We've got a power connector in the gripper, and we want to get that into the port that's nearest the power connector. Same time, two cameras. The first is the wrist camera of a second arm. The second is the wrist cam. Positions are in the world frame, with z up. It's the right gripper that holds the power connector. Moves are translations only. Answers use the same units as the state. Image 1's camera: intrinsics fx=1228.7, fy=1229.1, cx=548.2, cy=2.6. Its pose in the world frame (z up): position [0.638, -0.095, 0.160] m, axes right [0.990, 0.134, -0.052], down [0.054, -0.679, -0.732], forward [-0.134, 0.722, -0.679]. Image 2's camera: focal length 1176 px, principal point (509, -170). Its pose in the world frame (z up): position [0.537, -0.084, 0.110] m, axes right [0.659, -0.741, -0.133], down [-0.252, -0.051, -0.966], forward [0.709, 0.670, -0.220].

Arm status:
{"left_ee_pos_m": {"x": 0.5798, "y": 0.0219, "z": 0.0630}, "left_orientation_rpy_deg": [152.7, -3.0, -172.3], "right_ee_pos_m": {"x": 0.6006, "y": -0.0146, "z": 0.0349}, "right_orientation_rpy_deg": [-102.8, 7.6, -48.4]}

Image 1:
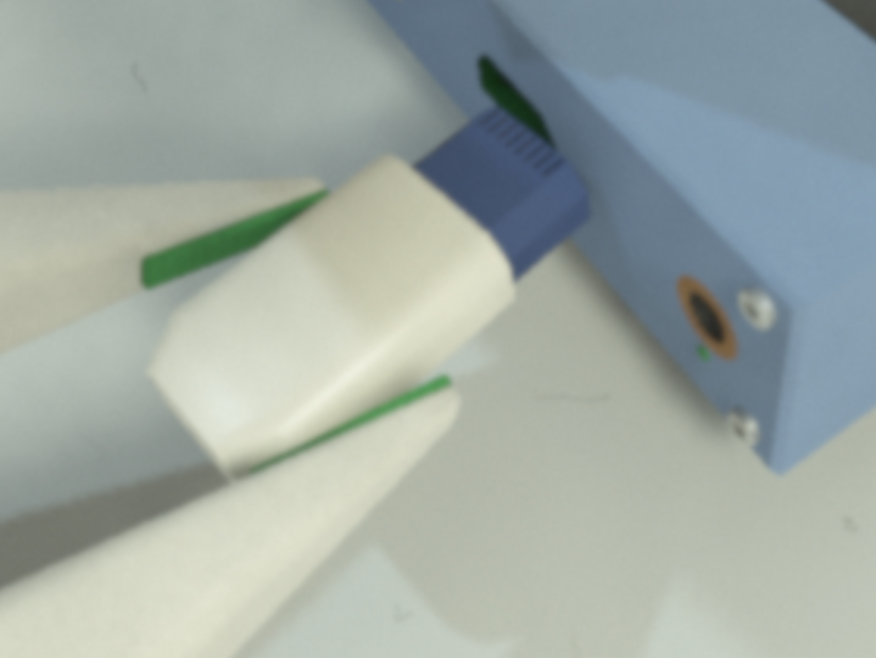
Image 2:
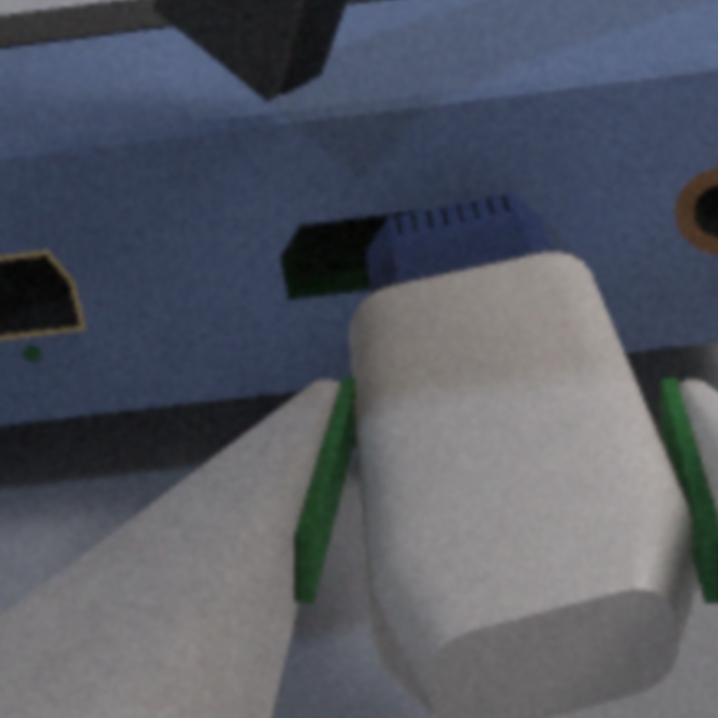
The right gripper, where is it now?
{"x": 0.6006, "y": -0.0146, "z": 0.0349}
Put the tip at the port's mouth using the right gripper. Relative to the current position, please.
{"x": -0.0046, "y": 0.0106, "z": -0.0028}
